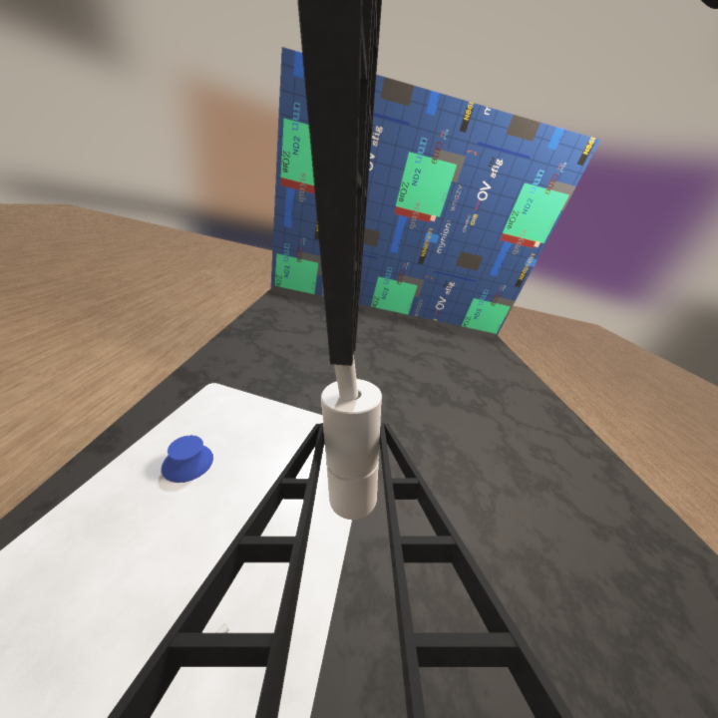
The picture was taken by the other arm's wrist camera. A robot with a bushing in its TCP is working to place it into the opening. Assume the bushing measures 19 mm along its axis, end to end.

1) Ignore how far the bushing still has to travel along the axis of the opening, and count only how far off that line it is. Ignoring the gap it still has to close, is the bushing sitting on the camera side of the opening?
Yes
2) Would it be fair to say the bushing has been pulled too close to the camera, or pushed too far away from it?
pulled
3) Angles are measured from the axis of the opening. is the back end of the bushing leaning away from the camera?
no
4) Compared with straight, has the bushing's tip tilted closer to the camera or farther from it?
Farther from the camera.
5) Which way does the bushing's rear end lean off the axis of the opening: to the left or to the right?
left
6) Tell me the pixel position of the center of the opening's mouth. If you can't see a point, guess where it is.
(351, 393)
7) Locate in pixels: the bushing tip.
(348, 395)
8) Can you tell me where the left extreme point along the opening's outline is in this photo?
(341, 394)
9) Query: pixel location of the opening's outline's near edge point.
(351, 399)
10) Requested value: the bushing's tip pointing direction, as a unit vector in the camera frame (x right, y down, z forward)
[0.09, 0.85, 0.53]
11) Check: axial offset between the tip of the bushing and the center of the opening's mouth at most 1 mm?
yes
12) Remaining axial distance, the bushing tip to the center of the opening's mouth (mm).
0.5 mm
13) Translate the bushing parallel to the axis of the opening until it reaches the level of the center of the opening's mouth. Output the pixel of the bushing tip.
(348, 396)
